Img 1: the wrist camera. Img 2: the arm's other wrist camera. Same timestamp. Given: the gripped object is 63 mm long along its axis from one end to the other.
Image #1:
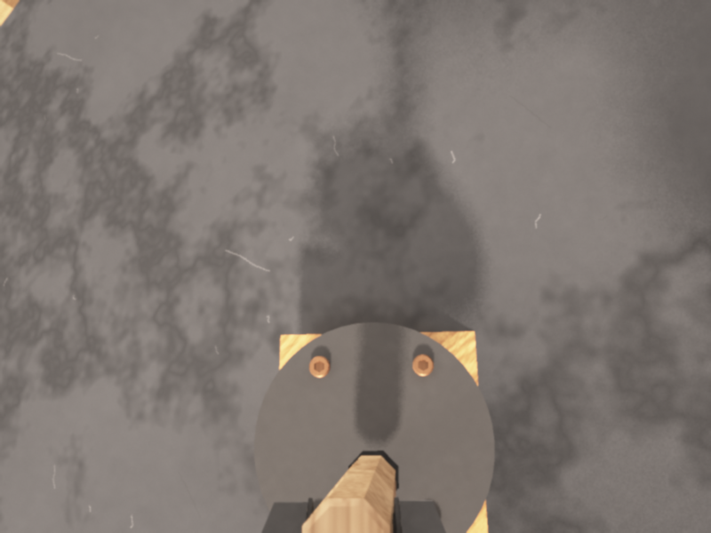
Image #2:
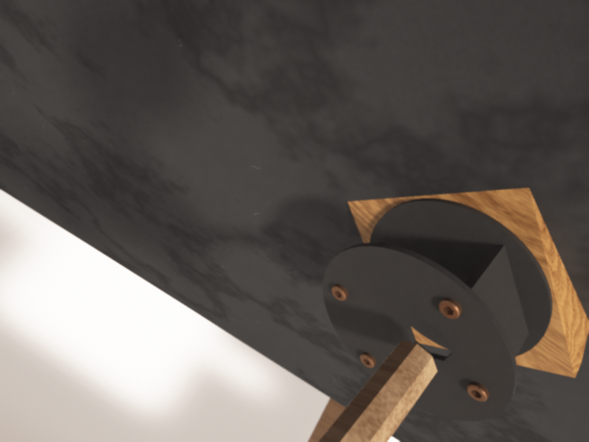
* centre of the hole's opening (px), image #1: x=373, y=477
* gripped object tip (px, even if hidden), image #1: x=371, y=481
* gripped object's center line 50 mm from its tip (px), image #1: x=354, y=525
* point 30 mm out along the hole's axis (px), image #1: x=365, y=496
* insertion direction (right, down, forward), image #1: [0.08, 0.26, 0.96]
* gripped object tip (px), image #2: x=417, y=357
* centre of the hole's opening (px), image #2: x=429, y=341
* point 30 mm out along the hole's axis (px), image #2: x=371, y=417
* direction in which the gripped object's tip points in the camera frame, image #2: [0.66, -0.47, 0.58]
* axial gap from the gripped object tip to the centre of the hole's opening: 6.9 mm
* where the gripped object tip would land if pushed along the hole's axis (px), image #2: x=429, y=341
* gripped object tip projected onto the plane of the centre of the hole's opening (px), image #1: x=373, y=477
